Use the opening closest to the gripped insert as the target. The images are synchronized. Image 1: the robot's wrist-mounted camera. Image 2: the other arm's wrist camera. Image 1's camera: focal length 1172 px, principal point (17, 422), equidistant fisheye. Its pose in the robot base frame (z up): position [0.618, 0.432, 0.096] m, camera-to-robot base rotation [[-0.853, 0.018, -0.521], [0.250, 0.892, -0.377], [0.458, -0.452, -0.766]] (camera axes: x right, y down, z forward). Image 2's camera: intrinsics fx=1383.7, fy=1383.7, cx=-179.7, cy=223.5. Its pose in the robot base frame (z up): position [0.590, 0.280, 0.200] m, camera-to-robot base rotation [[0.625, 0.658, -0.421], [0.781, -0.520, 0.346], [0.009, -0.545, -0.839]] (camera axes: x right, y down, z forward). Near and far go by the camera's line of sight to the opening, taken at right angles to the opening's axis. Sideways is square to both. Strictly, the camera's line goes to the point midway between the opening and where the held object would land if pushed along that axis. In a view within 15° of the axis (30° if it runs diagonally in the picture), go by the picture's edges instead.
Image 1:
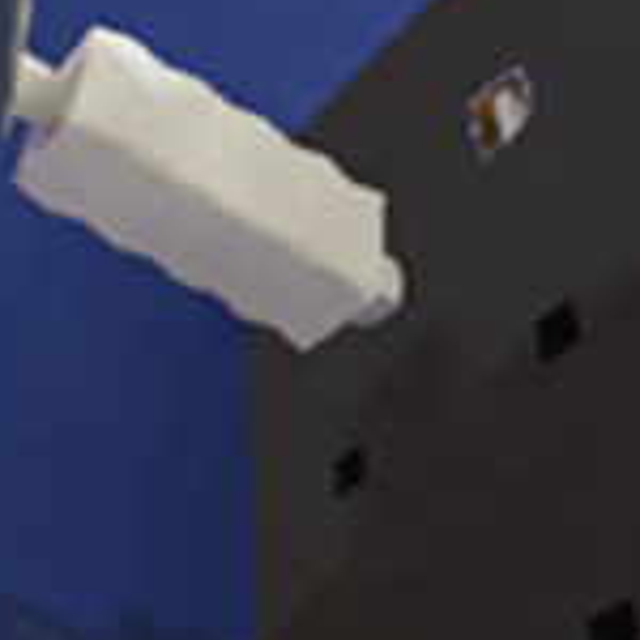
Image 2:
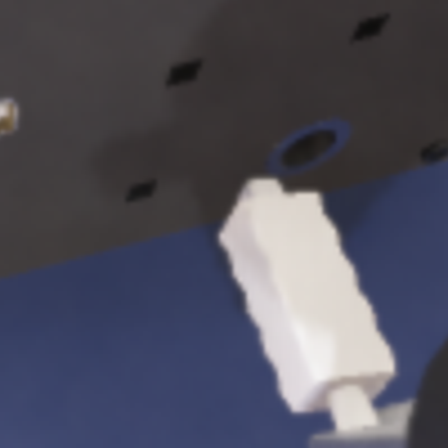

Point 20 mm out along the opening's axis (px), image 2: (247, 184)

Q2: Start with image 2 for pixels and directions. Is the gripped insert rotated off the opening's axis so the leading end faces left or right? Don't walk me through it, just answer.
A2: Right

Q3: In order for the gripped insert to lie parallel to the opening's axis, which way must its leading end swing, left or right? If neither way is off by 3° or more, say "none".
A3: Left

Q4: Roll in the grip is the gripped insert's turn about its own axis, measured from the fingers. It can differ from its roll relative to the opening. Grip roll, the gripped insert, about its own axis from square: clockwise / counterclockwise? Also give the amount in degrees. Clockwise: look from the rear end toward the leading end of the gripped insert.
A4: Unclear from this view: probably between 26° clockwise and 6° counterclockwise. A closer look or another angle would help.
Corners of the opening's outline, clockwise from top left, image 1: (534, 323), (571, 296), (582, 339), (543, 366)
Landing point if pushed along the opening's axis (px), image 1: (535, 376)
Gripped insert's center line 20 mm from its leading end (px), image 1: (189, 180)
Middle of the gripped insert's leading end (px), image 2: (255, 186)
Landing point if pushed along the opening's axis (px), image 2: (196, 84)
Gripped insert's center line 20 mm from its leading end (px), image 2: (309, 310)

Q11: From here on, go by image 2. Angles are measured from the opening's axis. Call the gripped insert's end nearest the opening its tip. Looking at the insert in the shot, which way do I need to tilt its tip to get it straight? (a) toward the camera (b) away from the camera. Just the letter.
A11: a
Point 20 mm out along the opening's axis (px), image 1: (399, 244)

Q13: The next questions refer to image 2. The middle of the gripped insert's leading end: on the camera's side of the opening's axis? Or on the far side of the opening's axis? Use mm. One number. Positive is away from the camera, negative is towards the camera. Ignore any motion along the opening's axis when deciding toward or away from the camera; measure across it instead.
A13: 4.5
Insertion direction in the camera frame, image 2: [-0.29, -0.80, 0.52]
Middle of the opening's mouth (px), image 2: (183, 73)

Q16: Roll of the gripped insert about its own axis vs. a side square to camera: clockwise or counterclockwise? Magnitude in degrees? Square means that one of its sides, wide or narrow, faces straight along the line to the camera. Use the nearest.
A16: Hard to tell from this view: probably between 52° clockwise and 12° counterclockwise. I'd look again from closer, or from another side.

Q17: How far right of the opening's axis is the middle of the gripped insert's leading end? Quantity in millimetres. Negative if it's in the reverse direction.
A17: 0.8

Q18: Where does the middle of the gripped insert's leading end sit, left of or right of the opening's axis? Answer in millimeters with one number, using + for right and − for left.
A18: 0.8

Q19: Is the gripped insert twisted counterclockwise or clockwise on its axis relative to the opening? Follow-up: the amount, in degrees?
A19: Can't tell exactly from this view: probably between 14° clockwise and 18° counterclockwise. A closer look or another angle would help.
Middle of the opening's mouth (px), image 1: (557, 331)
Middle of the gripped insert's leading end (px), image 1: (387, 300)

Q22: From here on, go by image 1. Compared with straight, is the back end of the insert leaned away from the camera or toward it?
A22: Away from the camera

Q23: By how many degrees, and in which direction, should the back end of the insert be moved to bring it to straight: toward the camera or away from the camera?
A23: 5°, toward the camera
